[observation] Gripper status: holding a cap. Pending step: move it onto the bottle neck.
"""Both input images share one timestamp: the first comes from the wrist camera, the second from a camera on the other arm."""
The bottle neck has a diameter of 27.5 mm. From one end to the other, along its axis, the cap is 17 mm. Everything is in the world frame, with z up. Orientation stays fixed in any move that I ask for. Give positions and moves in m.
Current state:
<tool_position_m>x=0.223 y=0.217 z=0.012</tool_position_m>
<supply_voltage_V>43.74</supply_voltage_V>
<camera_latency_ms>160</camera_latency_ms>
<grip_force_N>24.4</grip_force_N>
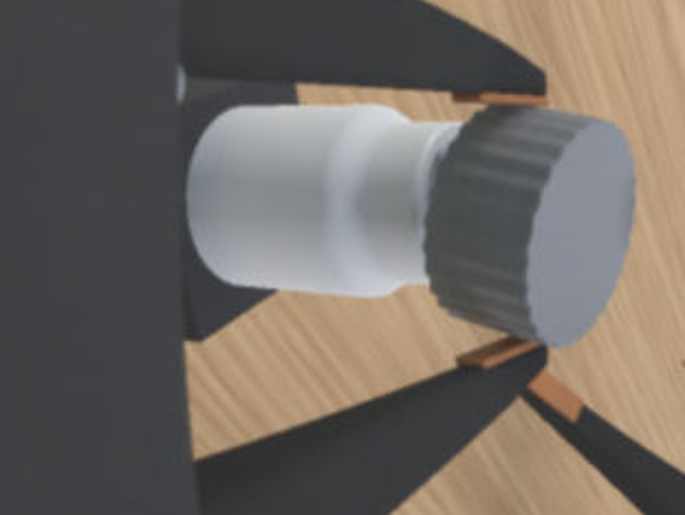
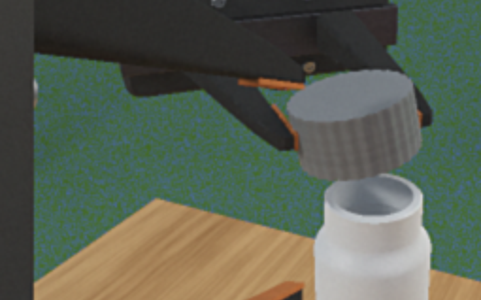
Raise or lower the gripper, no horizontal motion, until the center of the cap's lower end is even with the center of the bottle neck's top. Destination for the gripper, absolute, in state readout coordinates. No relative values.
x=0.223 y=0.217 z=0.002
